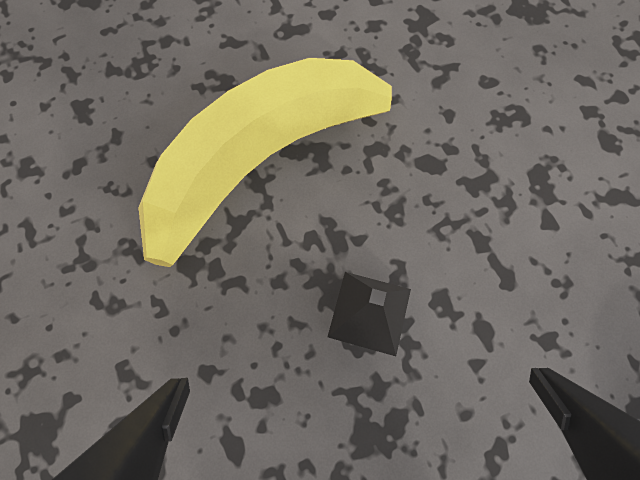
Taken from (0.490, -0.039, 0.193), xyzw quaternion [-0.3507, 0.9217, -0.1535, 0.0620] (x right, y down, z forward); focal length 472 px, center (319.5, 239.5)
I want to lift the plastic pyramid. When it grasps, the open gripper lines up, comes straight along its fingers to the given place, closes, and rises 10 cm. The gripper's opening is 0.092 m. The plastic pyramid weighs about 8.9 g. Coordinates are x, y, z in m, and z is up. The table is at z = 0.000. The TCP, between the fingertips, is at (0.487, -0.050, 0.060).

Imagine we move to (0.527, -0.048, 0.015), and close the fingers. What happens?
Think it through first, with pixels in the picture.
Open fingertips: (143, 317) and (386, 310)
Their height above the table: 0.015 m
Way in: a finger hits the plastic pyramid at (389, 322).
Answer: A finger hits the plastic pyramid on the way in.

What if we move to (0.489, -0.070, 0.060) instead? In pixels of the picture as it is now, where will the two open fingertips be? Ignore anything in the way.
(235, 320) and (561, 310)

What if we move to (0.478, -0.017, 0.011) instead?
(176, 479) and (440, 472)

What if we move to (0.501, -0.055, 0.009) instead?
(209, 352) and (450, 346)

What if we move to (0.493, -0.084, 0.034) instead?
(269, 294) and (537, 287)

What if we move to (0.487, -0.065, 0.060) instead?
(229, 341) and (560, 331)
